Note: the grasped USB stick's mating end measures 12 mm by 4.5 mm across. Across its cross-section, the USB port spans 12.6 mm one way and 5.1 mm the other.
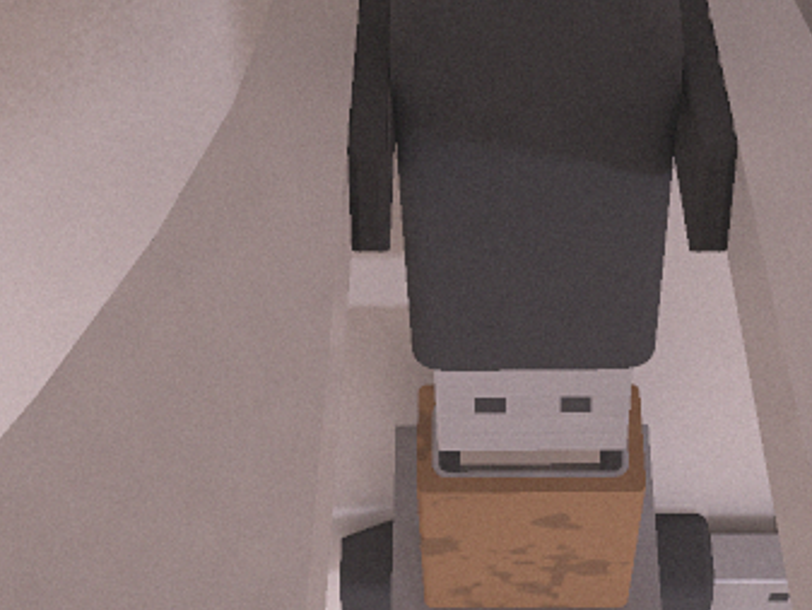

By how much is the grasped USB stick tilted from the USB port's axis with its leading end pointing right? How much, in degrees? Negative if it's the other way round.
1.0

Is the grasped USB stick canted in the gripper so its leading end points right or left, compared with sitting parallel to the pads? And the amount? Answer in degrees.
1.4° right

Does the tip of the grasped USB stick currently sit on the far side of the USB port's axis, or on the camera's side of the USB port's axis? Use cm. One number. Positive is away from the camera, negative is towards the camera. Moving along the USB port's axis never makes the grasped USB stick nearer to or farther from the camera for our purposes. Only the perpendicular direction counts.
-0.28

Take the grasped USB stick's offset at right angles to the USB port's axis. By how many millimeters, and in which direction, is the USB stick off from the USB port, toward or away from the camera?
2.8 mm toward the camera

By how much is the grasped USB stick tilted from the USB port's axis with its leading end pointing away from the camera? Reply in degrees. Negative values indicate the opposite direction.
-4.2
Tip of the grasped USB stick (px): (531, 421)
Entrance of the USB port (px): (530, 437)
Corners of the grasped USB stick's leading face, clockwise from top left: (438, 391), (622, 389), (626, 451), (438, 453)
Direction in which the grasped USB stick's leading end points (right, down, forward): [0.02, 0.68, 0.73]
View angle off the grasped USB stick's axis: 30.5°
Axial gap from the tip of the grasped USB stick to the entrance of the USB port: 0.81 cm
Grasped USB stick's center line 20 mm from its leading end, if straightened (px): (538, 259)
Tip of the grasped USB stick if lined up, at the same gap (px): (532, 382)
